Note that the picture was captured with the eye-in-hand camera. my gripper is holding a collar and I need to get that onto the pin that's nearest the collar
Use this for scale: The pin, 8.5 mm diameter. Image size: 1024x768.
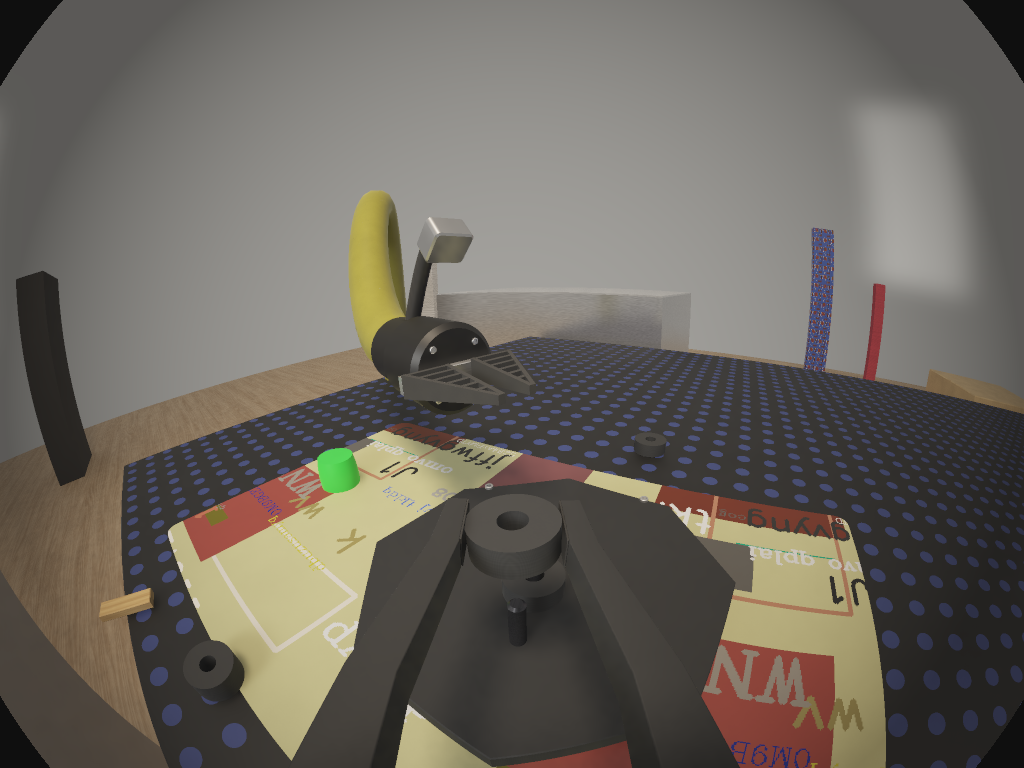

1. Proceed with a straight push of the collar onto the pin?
No. Shift the collar 3.3 mm to the far side. Then guide it straight on.

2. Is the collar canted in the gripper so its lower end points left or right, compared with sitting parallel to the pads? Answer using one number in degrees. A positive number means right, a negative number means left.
5

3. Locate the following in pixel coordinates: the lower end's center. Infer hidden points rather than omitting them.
[514, 547]

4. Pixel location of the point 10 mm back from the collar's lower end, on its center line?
[513, 527]

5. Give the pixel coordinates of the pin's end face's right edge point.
[523, 603]

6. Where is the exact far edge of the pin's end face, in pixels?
[516, 598]

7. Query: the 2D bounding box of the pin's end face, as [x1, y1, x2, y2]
[509, 598, 523, 608]

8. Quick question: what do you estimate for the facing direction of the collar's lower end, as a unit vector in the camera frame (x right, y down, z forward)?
[0.06, 0.95, 0.29]

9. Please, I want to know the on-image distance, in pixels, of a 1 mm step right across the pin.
2.3

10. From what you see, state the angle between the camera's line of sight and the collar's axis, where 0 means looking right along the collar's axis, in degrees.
49°

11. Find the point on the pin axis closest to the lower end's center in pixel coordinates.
[514, 542]

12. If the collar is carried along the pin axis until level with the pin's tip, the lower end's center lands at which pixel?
[517, 609]
